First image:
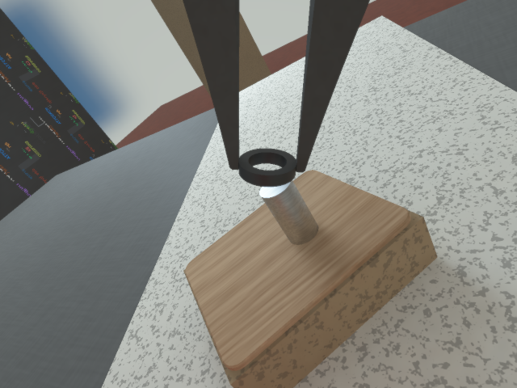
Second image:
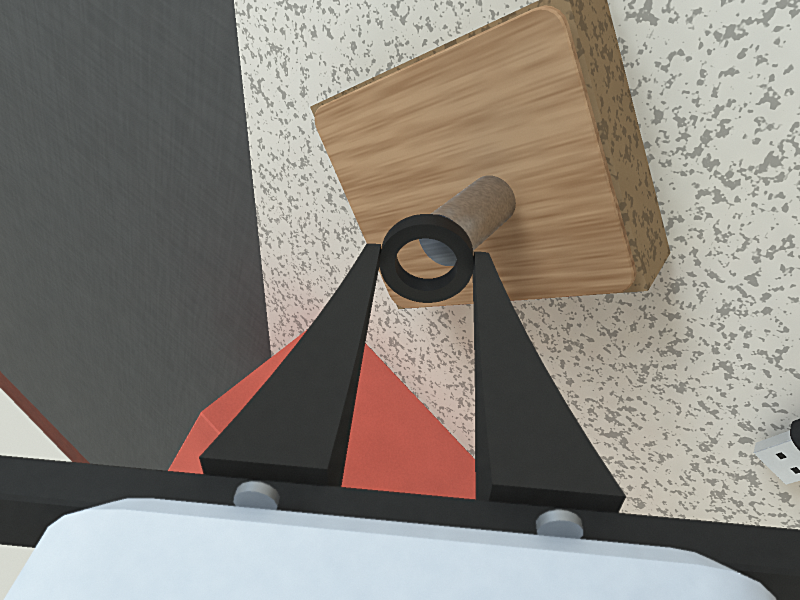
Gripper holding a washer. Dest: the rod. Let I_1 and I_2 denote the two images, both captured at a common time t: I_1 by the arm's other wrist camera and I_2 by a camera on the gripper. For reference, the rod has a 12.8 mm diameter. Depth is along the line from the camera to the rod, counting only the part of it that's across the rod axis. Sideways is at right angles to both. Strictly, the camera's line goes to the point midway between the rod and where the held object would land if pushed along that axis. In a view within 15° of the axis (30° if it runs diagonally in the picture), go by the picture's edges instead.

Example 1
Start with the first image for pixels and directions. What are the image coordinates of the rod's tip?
x=275, y=185
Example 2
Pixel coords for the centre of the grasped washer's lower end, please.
x=267, y=172
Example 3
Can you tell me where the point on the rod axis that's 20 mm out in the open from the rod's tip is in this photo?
x=247, y=140
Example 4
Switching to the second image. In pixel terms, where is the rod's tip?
x=441, y=240
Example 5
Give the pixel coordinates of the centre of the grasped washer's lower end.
x=427, y=253
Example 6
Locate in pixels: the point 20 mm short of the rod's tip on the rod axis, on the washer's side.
x=390, y=282
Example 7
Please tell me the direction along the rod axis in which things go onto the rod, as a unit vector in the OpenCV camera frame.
[0.57, -0.49, 0.66]
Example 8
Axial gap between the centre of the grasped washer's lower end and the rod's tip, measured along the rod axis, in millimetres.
6.3 mm
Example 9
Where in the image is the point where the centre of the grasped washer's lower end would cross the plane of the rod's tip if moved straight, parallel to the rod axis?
x=442, y=241
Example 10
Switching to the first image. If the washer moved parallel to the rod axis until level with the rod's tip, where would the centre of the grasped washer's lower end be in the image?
x=275, y=185
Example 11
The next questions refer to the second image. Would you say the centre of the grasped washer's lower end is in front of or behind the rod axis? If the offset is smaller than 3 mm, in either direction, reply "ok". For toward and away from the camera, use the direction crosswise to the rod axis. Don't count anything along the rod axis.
ok
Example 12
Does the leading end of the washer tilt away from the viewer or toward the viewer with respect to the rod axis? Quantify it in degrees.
19.7° away
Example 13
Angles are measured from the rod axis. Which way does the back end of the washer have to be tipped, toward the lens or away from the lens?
Away from the lens
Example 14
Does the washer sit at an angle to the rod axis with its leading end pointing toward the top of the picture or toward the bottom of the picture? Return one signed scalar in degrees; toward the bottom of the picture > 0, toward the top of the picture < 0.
-23.2
